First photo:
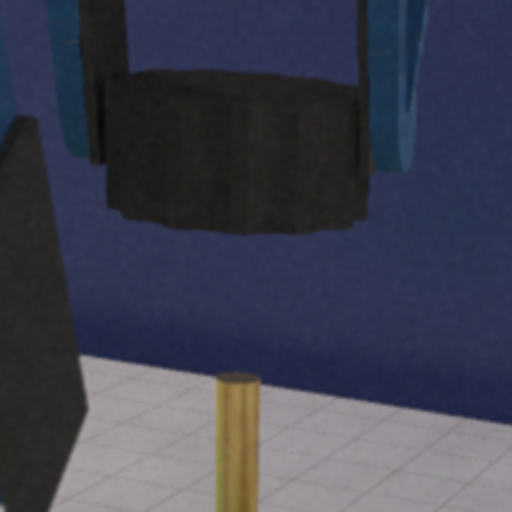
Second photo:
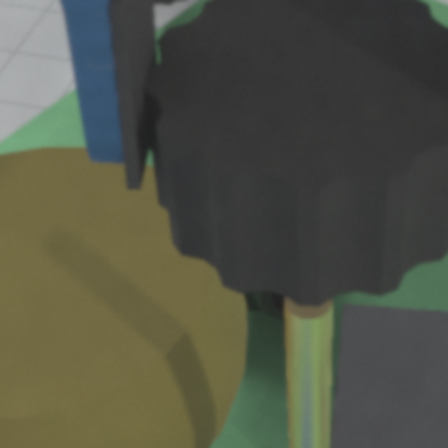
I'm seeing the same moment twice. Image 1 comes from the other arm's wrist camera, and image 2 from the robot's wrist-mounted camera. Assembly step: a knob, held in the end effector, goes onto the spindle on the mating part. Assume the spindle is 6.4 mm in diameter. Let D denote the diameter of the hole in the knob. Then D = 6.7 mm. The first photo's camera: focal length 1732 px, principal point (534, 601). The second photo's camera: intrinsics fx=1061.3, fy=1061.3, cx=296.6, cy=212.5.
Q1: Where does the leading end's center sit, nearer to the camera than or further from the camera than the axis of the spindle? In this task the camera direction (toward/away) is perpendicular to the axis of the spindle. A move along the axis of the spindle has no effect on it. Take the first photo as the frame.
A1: Further

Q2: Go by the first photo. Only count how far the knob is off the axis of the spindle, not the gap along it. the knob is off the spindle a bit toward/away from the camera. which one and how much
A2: away, 2.8 mm

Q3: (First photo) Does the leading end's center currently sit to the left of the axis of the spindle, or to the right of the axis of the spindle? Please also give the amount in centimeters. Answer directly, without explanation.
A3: Left, 0.01 cm

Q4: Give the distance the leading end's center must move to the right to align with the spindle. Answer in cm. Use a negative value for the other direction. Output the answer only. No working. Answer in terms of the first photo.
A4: 0.01
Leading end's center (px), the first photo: (238, 210)
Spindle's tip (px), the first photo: (237, 378)
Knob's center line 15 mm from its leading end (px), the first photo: (239, 99)
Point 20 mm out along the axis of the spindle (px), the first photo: (239, 238)
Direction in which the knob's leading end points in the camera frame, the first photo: [-0.07, 0.92, 0.38]
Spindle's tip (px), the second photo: (308, 300)
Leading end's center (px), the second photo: (313, 187)
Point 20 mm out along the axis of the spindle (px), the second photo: (308, 192)
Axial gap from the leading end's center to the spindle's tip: 2.34 cm
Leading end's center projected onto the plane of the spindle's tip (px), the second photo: (313, 316)
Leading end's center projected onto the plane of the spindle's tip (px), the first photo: (237, 373)

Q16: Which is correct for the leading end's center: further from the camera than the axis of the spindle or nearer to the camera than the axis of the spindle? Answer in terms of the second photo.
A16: Nearer

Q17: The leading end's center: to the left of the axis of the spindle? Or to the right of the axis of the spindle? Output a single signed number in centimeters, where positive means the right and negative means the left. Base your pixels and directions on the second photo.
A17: 0.07

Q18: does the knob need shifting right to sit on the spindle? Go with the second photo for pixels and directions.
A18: no
